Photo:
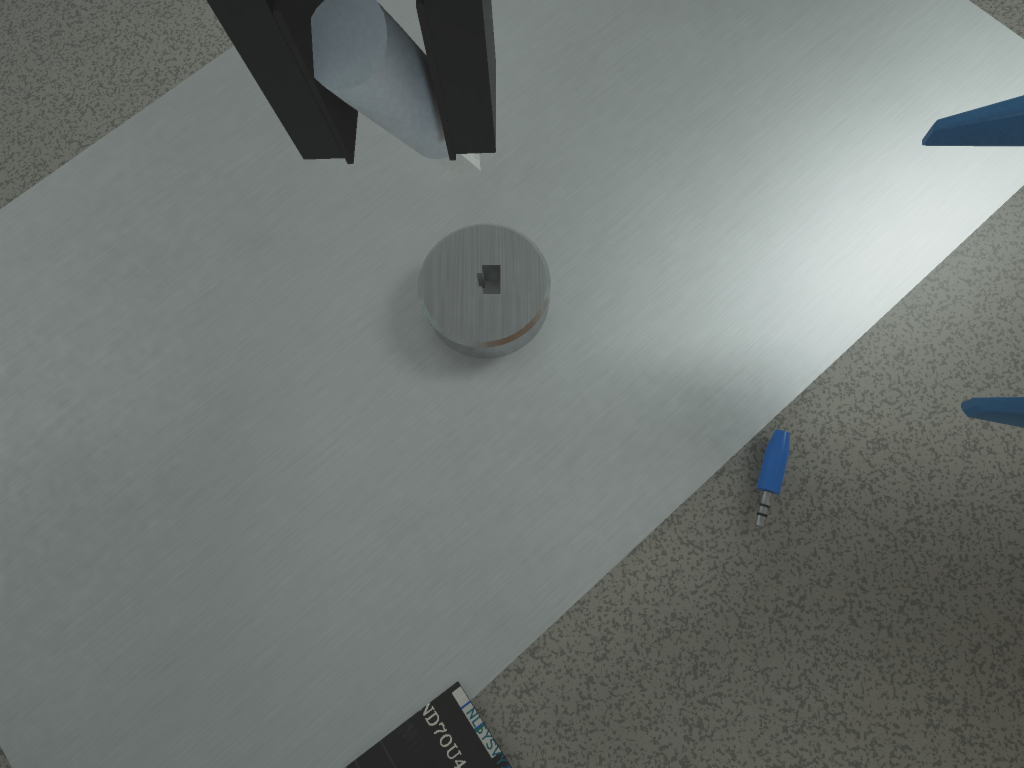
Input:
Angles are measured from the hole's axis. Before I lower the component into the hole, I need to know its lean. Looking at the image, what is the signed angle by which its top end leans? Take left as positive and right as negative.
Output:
17.5°
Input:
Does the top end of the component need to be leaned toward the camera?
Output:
No
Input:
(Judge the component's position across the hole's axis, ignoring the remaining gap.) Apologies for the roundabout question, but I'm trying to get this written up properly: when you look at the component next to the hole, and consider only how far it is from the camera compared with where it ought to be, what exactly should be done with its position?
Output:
Move it farther from the camera
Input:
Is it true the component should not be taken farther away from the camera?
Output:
No
